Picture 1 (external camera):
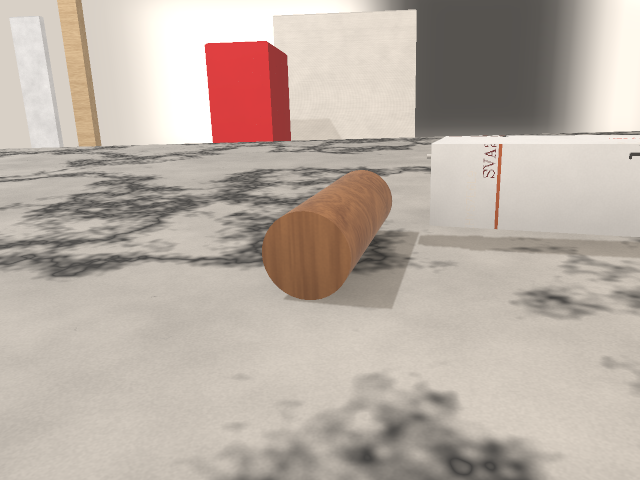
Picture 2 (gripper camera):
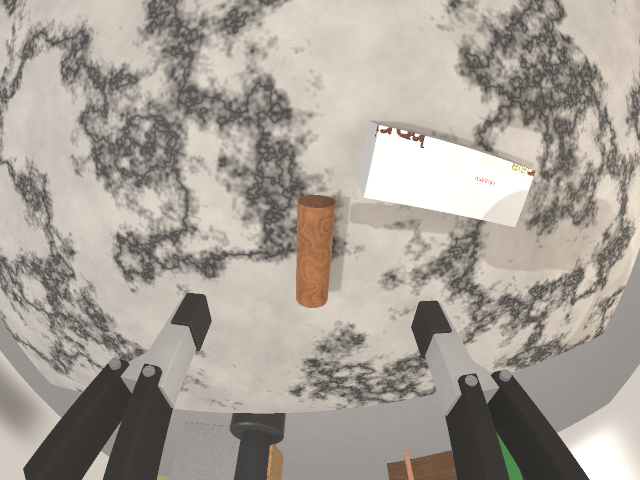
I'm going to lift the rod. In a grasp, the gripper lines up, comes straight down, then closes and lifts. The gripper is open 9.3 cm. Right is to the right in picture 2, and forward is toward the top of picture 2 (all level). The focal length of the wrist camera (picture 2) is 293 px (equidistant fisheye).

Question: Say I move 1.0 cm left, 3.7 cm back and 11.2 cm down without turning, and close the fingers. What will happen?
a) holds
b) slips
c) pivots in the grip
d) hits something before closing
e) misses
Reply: a

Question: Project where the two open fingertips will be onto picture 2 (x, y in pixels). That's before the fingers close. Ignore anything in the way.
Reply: (247, 254) and (358, 258)

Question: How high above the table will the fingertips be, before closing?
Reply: 1.6 cm

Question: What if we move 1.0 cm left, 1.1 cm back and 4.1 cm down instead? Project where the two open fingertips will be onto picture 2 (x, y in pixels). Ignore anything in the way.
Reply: (218, 276) and (376, 282)

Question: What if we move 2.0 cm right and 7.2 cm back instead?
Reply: (270, 398) and (420, 395)
